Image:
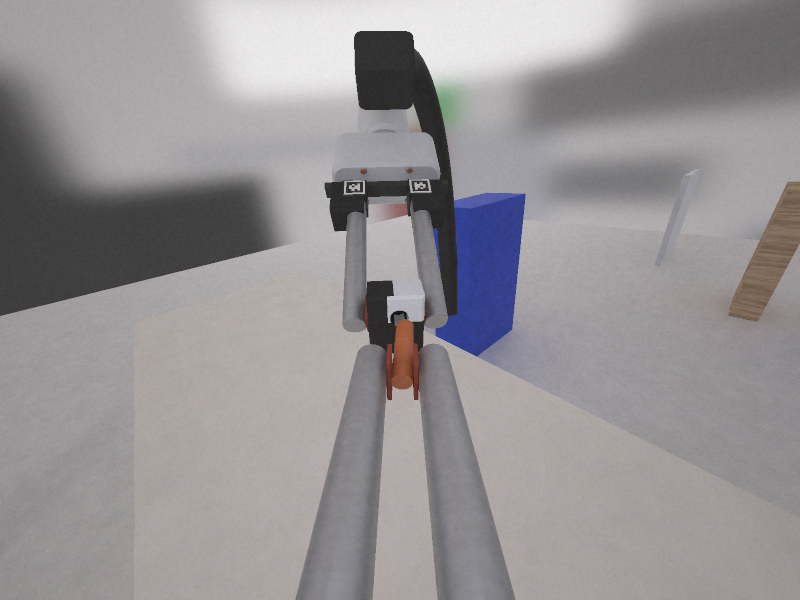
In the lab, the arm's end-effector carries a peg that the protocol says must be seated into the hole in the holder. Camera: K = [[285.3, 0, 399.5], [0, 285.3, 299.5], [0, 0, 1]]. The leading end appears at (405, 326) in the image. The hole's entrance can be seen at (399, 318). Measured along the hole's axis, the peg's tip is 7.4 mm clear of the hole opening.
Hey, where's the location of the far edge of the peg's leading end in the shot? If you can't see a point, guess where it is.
(405, 333)

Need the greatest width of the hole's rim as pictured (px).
19 px

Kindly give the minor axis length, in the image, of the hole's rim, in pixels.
16 px

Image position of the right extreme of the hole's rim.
(408, 317)

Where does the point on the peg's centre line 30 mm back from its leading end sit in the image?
(402, 372)

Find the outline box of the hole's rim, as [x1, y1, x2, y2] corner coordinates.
[389, 310, 408, 326]

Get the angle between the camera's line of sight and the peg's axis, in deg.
38°

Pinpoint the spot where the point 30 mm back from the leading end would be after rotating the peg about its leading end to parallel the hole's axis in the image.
(411, 369)

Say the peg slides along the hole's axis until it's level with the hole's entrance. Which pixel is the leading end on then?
(403, 318)

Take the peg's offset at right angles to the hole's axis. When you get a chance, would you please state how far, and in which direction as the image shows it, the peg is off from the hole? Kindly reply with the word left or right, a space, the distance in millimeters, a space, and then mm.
right 2.3 mm

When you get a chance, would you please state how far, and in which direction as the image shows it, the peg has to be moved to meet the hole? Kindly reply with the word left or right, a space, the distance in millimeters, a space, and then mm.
left 2.3 mm

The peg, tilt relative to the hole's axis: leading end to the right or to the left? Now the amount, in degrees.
Right, 7°

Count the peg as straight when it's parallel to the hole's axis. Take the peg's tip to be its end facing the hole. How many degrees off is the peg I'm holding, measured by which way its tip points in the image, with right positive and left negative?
7°

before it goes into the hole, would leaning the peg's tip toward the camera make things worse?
yes
